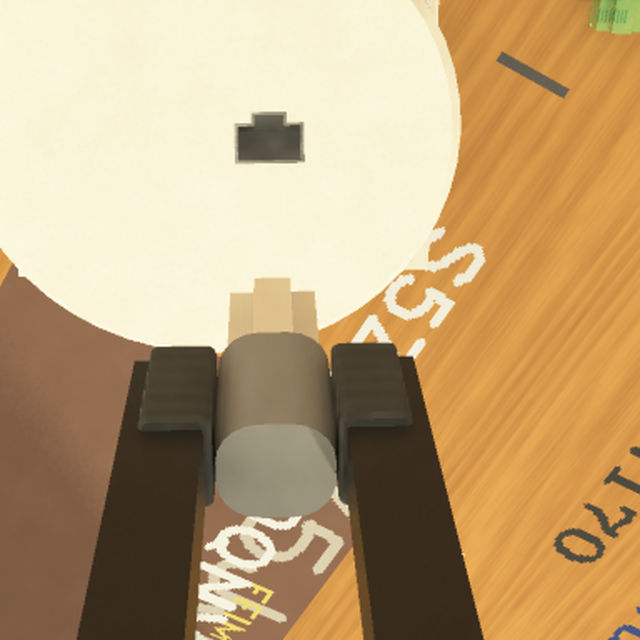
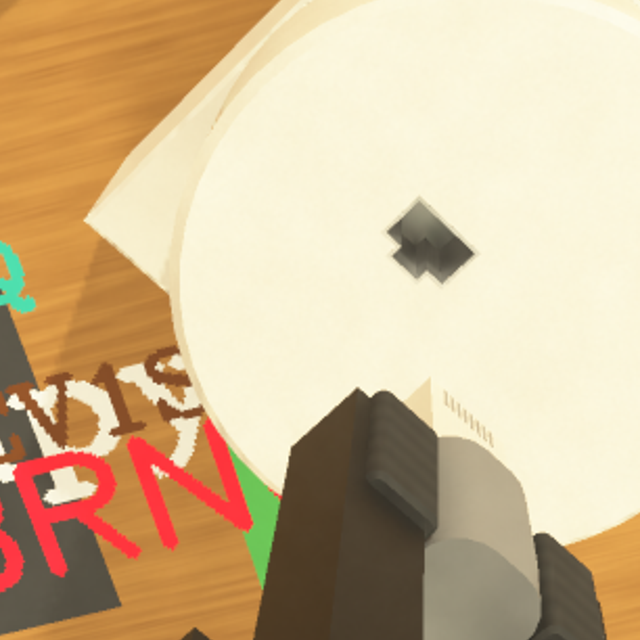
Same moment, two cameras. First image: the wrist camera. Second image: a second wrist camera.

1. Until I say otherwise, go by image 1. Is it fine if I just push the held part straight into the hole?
Yes. It's lined up and straight, so guide it straight in.
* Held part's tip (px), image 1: (272, 311)
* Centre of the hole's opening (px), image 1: (269, 143)
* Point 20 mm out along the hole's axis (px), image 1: (270, 187)
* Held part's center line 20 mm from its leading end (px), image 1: (274, 398)
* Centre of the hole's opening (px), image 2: (430, 242)
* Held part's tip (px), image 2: (445, 428)
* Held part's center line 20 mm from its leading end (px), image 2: (453, 526)
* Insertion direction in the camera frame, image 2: [-0.03, -0.30, 0.95]
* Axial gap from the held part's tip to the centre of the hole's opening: 60.6 mm
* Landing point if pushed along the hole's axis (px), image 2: (431, 242)
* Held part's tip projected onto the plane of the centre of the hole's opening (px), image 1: (269, 144)
